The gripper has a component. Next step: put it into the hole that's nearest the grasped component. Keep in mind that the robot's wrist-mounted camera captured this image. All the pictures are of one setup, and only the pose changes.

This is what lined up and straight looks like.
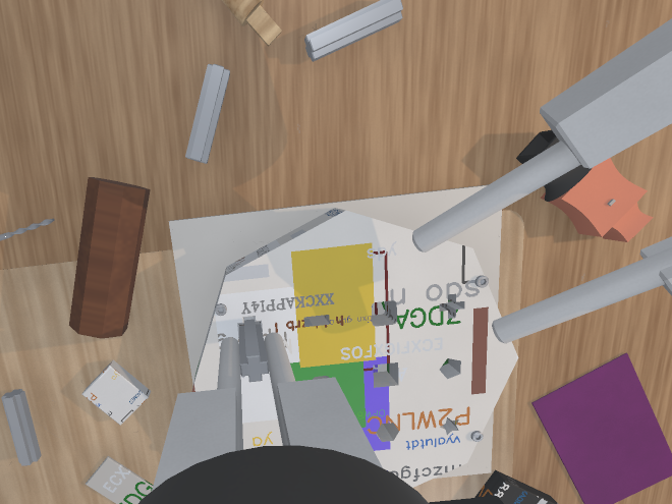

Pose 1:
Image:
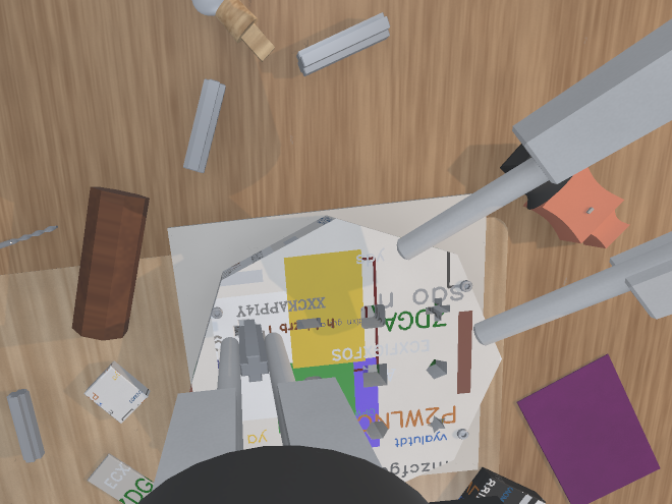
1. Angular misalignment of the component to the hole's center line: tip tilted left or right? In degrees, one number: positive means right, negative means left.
0
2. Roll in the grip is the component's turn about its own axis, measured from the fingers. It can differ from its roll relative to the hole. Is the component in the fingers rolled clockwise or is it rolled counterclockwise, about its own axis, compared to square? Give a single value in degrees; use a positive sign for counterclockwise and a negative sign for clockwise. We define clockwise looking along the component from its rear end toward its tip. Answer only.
0
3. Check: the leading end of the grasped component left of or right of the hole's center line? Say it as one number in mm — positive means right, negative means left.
2.8
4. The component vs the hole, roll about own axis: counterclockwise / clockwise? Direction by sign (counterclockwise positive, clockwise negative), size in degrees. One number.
0
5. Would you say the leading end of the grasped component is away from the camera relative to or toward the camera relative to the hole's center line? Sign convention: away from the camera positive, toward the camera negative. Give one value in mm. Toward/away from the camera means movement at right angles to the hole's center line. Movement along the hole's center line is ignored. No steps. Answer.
-4.4
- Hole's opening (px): (244, 330)
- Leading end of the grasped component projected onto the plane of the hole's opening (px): (249, 322)

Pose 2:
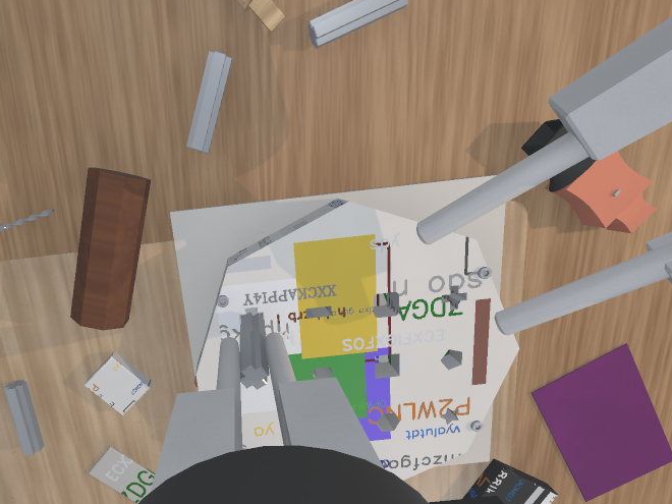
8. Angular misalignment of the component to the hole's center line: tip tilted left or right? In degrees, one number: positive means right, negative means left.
3
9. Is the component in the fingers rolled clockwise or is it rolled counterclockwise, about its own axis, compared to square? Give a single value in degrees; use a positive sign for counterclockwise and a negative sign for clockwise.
31
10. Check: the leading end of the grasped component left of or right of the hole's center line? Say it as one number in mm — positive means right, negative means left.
0.0
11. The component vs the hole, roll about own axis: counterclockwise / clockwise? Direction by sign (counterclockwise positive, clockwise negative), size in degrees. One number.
31
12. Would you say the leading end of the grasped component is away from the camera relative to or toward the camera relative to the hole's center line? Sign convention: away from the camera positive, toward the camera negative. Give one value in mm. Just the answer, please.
0.0
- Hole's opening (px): (251, 319)
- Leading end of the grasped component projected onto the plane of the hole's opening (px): (251, 319)

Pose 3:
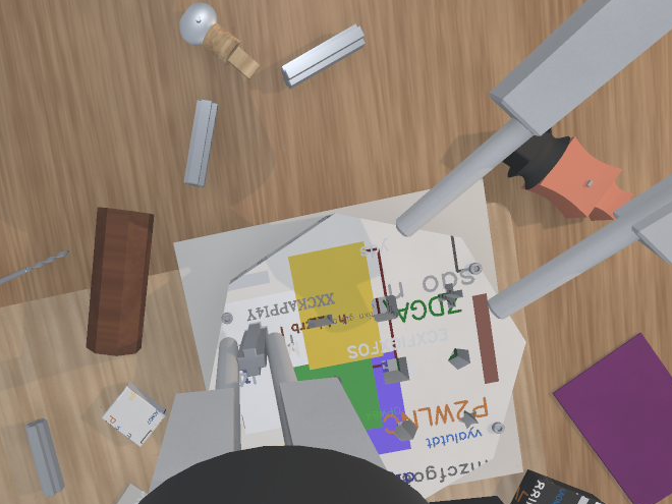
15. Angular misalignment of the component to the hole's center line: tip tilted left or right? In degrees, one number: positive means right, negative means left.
4
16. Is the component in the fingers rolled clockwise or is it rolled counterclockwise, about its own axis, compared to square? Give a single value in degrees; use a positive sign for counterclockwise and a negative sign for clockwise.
4
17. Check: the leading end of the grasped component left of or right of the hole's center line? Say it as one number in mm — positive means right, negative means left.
-0.6
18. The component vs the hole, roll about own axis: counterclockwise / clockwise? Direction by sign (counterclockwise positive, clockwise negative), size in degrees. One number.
-1
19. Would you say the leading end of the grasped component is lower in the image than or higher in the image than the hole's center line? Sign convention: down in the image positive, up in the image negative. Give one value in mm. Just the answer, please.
-2.3
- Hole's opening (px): (256, 333)
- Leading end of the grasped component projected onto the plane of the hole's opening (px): (255, 329)

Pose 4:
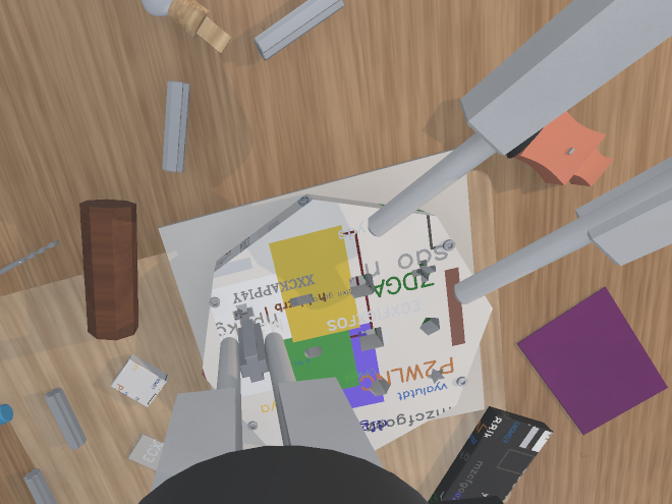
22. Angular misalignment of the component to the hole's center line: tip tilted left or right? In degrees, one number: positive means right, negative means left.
-1
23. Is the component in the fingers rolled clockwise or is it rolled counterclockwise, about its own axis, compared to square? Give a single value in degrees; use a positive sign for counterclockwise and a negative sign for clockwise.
9
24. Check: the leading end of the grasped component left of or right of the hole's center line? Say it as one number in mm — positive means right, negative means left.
3.7
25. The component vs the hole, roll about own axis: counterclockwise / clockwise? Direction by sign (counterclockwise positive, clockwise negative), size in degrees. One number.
0
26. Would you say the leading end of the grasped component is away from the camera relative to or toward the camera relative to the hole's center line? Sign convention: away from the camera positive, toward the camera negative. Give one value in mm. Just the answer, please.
-4.3
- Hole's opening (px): (243, 314)
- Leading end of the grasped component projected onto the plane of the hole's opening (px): (249, 307)

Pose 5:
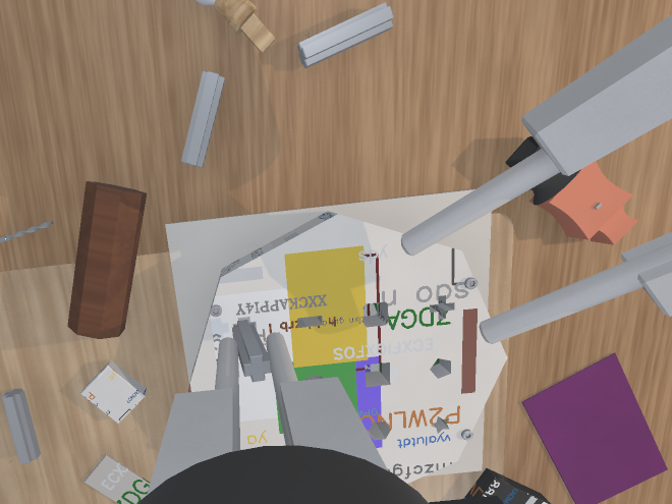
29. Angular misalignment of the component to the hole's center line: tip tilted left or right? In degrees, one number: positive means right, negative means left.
-6
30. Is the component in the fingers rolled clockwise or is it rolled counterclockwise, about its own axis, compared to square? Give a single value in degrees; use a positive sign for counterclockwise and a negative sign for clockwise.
0
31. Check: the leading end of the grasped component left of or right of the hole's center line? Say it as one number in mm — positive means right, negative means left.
-0.7
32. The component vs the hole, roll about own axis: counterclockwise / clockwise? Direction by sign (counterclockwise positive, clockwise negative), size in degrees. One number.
0
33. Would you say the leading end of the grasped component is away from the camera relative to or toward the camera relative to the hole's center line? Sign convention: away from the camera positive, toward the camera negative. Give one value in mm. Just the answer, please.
-1.8
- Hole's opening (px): (244, 328)
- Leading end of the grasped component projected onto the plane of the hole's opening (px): (242, 325)

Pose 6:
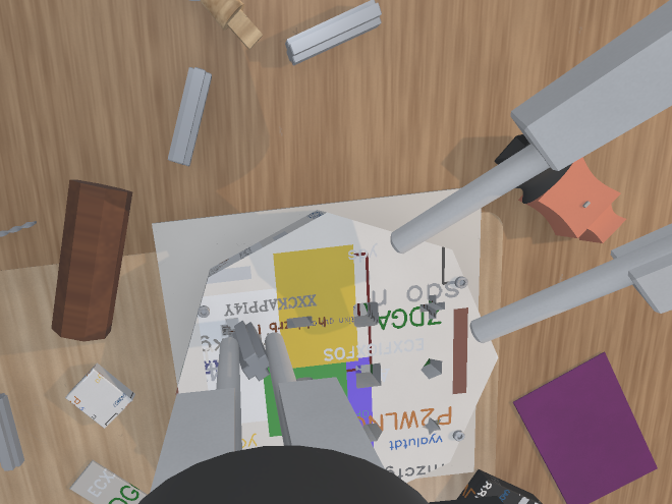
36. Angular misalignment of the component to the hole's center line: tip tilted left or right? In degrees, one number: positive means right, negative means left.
-4
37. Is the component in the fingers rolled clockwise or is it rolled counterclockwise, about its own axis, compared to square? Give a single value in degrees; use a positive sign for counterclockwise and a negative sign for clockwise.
27
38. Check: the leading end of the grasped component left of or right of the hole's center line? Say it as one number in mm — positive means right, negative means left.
5.7
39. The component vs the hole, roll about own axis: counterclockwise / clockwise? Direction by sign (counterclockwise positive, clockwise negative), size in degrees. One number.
27
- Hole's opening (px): (233, 329)
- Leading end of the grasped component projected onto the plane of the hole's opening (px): (244, 329)

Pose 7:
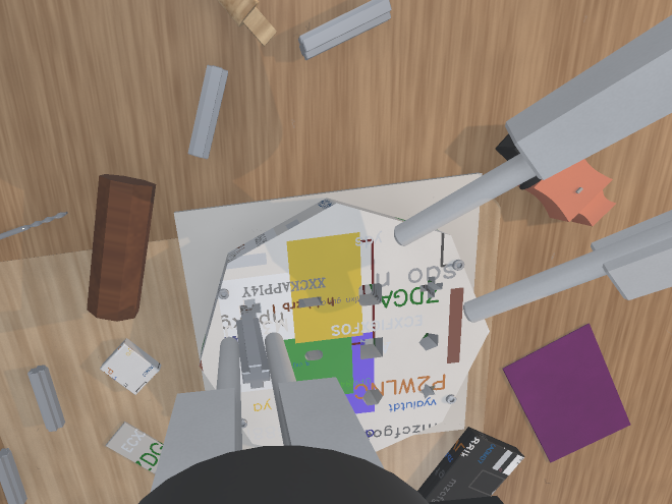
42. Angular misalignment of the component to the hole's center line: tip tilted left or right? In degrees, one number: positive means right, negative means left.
-2
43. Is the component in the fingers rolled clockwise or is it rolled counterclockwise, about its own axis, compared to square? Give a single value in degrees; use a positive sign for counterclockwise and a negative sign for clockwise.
0
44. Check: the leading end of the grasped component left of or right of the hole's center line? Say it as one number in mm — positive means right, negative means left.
-2.3
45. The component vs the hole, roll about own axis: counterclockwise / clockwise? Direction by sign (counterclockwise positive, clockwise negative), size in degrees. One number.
-1
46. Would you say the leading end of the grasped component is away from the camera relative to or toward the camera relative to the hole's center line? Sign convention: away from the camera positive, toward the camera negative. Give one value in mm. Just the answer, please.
-4.5
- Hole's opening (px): (250, 309)
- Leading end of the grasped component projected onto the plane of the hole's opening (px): (245, 302)
